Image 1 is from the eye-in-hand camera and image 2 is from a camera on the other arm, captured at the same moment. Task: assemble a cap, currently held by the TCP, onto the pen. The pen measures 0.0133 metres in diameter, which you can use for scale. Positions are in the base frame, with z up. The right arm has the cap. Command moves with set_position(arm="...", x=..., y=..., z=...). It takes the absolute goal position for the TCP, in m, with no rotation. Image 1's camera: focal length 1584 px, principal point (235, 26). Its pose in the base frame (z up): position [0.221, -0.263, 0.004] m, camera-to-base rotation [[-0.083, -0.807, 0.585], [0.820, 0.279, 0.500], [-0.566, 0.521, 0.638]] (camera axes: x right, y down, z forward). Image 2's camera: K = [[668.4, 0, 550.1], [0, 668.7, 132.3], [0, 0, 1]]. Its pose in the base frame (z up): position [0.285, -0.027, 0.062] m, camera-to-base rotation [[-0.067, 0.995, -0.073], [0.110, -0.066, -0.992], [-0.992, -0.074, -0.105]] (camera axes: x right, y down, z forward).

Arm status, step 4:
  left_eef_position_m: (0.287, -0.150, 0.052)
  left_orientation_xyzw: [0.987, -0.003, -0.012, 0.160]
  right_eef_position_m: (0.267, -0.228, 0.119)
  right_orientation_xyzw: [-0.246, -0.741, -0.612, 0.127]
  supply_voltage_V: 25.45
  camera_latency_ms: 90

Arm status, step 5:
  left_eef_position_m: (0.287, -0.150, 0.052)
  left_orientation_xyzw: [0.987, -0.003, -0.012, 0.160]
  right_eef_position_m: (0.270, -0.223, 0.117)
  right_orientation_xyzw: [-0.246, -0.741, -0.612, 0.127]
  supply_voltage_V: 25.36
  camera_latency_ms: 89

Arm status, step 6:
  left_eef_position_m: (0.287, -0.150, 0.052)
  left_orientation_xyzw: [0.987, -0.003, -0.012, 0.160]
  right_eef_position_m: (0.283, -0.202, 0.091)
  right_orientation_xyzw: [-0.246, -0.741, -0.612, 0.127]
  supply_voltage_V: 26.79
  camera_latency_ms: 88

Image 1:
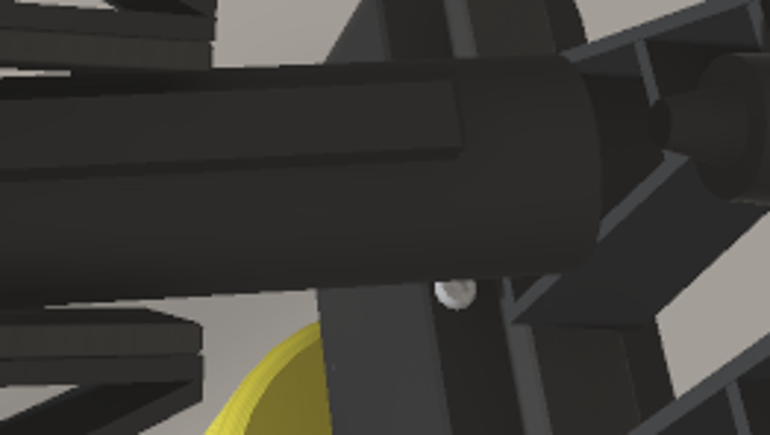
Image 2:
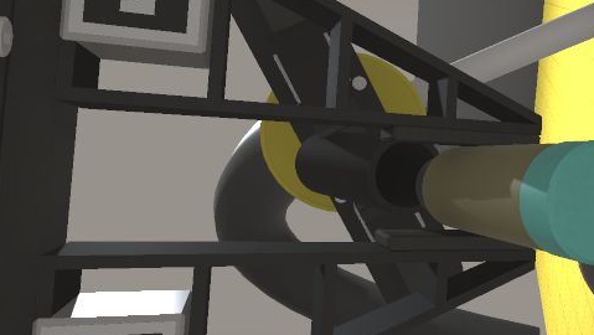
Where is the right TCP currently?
(0.283, -0.202, 0.091)

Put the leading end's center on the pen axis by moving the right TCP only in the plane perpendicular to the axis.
set_position(arm="right", x=0.285, y=-0.203, z=0.088)

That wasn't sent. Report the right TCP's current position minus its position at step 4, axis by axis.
(0.016, 0.026, -0.028)
